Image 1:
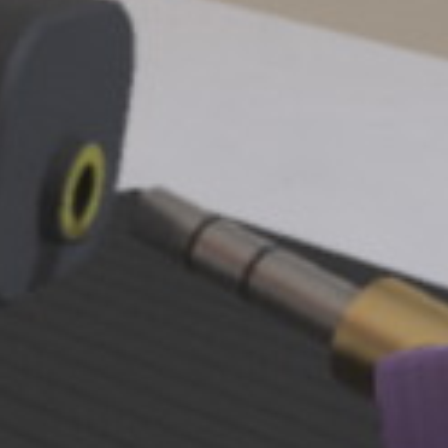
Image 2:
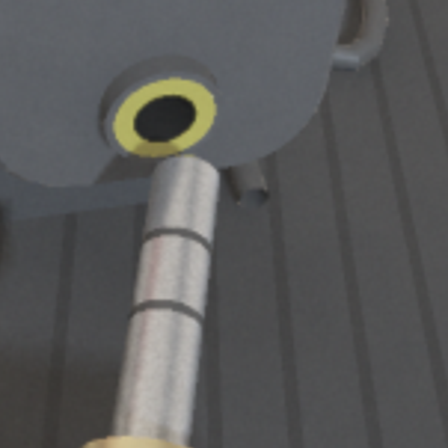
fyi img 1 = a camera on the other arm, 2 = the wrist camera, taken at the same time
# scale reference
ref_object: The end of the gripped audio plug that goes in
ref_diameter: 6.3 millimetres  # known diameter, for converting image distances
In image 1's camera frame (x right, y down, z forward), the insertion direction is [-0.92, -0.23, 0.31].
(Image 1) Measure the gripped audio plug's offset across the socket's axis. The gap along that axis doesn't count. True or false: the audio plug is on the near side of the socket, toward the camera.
False
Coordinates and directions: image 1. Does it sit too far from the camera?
Yes.
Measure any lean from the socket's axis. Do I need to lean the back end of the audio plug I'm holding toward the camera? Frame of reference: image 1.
No.
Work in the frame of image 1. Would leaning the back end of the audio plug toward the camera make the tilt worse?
Yes
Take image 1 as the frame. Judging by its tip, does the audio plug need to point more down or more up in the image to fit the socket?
down
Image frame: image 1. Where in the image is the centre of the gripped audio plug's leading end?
(143, 209)
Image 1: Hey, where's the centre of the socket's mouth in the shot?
(83, 191)
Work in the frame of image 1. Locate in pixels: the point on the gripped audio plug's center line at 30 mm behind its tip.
(367, 330)
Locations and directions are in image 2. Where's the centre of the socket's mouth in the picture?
(165, 118)
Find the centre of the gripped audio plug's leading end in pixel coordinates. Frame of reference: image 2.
(187, 169)
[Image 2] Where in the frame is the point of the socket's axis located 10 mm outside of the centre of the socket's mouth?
(191, 190)
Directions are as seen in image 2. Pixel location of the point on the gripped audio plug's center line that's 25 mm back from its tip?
(153, 410)
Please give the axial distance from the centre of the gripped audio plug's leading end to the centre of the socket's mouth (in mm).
6.8 mm
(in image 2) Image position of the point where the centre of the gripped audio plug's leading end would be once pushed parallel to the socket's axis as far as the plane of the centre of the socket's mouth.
(169, 122)
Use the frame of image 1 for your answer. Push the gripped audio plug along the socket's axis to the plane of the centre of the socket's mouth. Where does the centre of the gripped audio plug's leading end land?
(84, 195)
